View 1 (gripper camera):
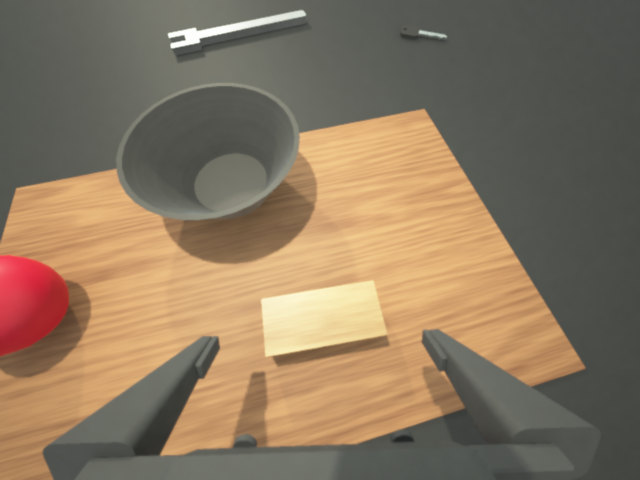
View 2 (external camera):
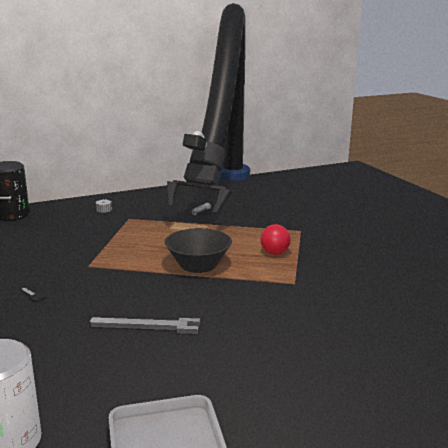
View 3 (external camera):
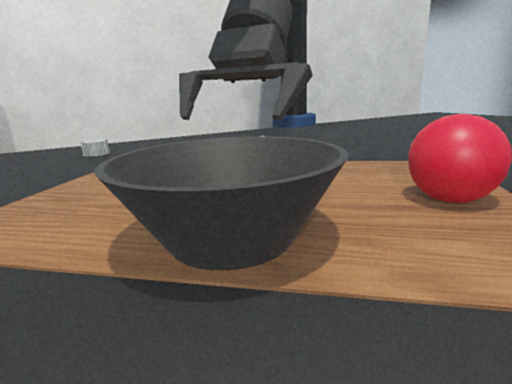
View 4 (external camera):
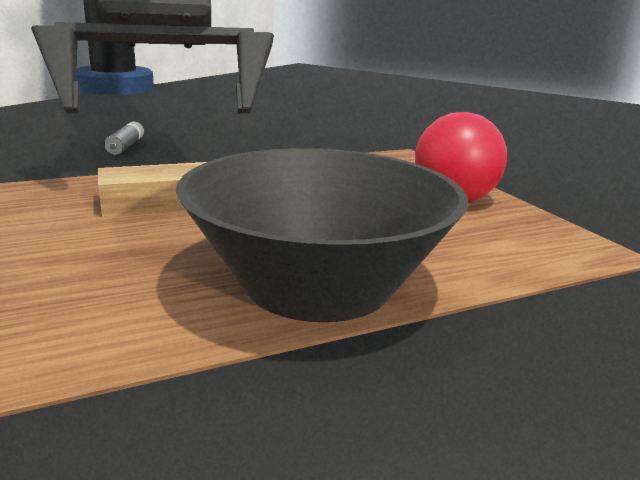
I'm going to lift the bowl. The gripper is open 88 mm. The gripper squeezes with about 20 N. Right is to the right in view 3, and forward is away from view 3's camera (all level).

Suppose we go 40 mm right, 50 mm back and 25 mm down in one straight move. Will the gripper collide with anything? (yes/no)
no
